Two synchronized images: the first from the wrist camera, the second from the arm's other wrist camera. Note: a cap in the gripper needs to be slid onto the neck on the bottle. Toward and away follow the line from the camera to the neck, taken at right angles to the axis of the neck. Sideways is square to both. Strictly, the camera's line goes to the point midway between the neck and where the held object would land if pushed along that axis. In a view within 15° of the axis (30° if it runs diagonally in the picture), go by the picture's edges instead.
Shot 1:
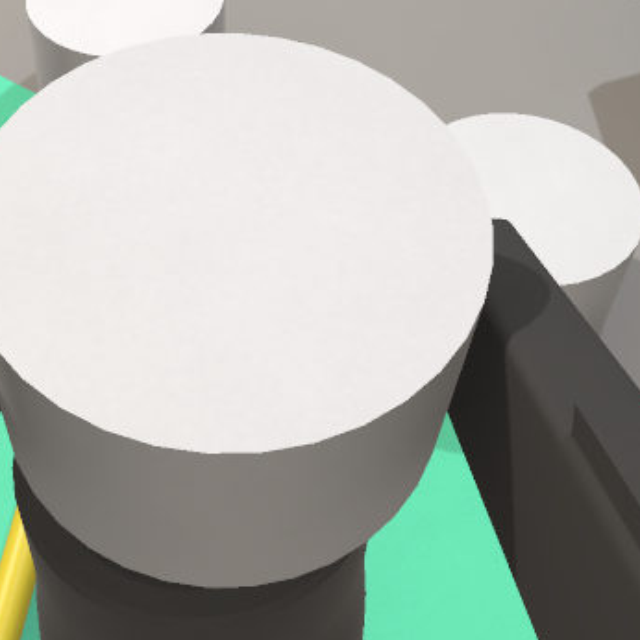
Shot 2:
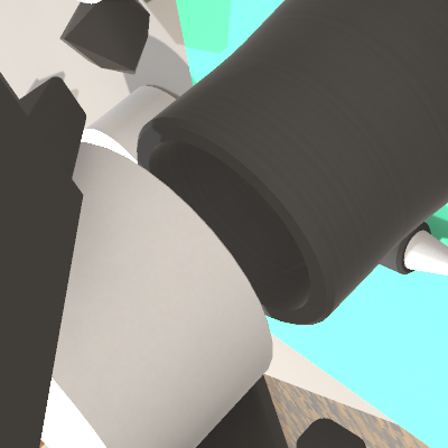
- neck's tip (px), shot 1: (196, 445)
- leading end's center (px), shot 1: (222, 374)
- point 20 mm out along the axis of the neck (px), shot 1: (193, 348)
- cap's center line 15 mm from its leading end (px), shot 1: (224, 298)
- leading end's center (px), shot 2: (154, 264)
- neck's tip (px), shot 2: (224, 228)
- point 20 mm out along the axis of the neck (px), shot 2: (138, 306)
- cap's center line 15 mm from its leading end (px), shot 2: (87, 325)
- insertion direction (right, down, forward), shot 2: [0.72, -0.61, 0.33]
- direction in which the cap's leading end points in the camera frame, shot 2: [0.70, -0.60, 0.39]
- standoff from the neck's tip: 13.5 mm
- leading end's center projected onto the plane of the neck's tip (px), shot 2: (211, 213)
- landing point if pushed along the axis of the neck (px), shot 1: (222, 438)
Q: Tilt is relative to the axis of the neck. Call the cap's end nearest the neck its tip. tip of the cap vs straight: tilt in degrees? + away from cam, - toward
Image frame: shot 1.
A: +3.6°
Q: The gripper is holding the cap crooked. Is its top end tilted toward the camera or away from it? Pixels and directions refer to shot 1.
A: toward
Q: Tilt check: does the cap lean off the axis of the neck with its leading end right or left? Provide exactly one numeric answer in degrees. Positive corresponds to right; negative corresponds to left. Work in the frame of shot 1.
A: -0.6
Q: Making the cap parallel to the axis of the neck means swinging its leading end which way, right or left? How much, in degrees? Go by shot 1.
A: 0.6 degrees right
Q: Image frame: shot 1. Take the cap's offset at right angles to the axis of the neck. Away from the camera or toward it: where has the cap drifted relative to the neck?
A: Away from it
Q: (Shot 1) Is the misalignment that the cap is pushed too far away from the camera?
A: Yes
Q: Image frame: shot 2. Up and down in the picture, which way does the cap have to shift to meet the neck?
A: Down
